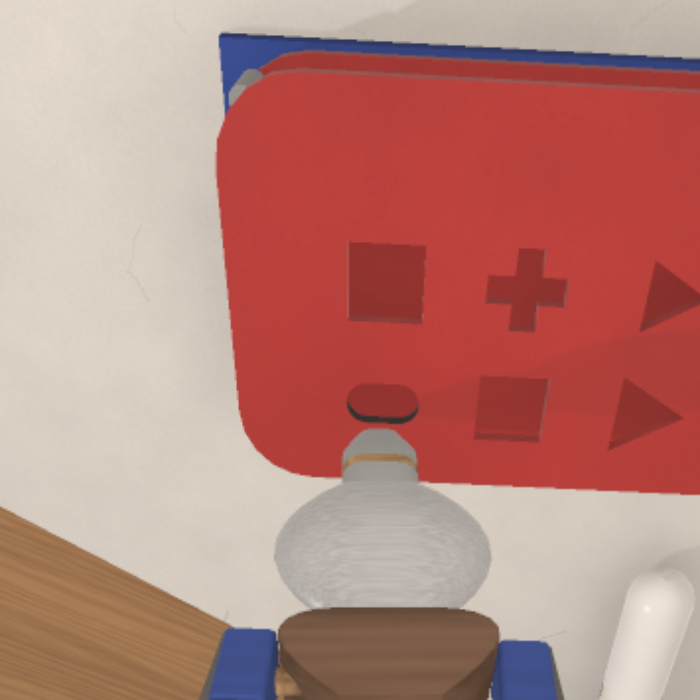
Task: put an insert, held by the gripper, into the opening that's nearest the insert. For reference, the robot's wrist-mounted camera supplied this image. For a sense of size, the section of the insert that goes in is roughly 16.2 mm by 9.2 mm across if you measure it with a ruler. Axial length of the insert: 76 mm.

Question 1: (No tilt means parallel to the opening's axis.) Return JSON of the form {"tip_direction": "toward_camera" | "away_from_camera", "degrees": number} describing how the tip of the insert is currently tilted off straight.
{"tip_direction": "toward_camera", "degrees": 6}

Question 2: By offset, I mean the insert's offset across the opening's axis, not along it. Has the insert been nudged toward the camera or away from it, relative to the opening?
Away from it

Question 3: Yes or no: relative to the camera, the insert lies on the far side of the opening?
Yes

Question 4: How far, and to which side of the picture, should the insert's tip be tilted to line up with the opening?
4° to the right
